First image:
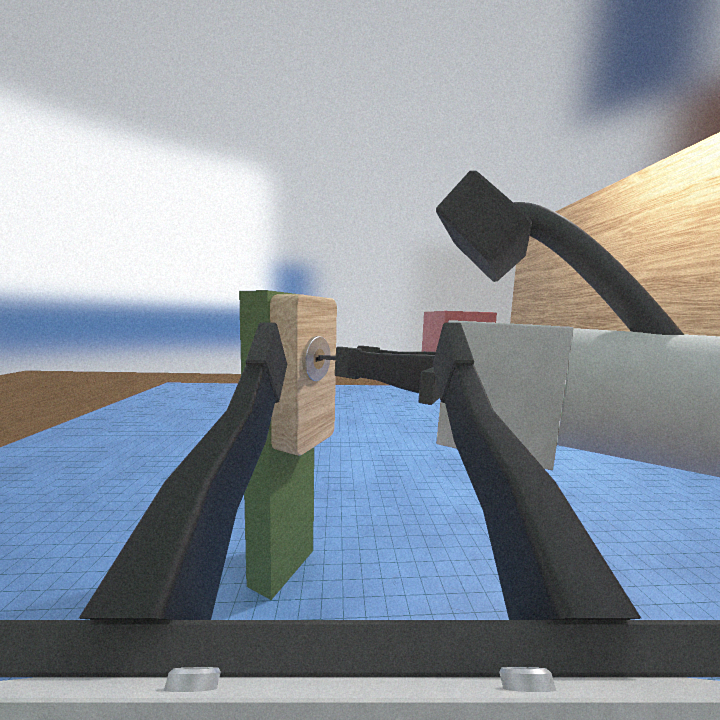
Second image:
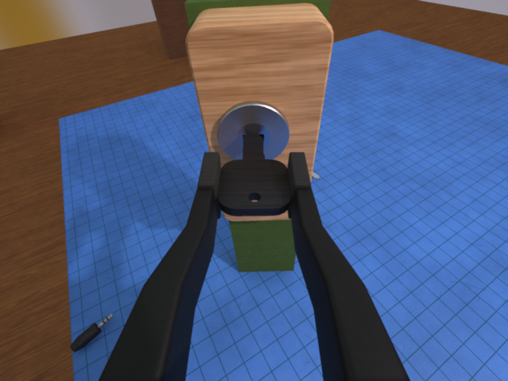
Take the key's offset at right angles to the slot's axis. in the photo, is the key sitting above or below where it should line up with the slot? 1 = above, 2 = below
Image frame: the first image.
1
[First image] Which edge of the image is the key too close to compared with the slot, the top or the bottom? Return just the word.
top
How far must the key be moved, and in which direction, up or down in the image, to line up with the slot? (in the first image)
2 mm down
